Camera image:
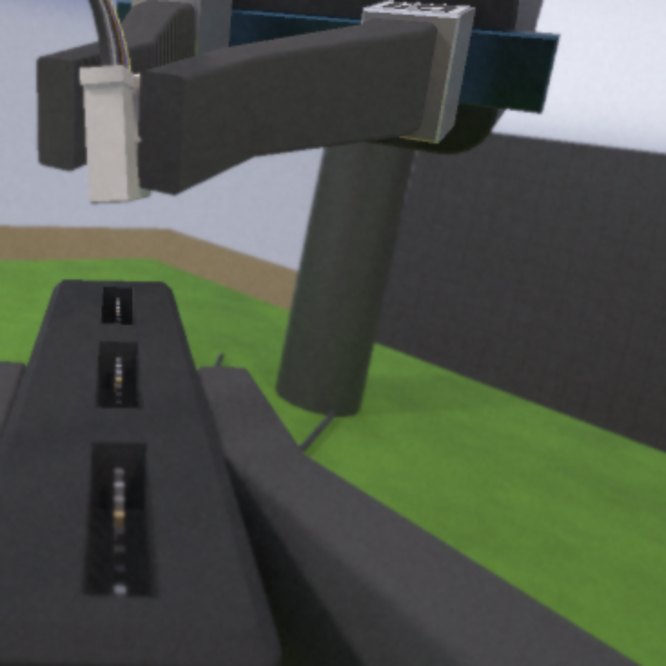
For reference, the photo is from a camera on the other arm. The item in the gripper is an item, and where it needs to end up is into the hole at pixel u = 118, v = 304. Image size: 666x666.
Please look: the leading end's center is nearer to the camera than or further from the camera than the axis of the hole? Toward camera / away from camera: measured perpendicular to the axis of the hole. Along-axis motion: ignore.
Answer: Nearer
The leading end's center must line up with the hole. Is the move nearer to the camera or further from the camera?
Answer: Further
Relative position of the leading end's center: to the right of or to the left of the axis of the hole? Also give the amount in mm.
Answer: 0.5 mm right
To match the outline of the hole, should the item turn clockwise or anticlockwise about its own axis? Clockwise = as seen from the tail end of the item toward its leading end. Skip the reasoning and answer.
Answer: Anticlockwise
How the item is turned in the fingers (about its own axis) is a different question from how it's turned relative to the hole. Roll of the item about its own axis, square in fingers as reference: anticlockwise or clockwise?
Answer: Anticlockwise
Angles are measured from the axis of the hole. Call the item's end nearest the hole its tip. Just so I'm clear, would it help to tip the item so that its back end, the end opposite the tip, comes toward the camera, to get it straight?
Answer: Yes
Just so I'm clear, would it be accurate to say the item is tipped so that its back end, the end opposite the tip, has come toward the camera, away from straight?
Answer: No
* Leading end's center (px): x=123, y=200
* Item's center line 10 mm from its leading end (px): x=120, y=129
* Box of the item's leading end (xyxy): [89, 196, 151, 204]
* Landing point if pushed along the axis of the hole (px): x=121, y=331
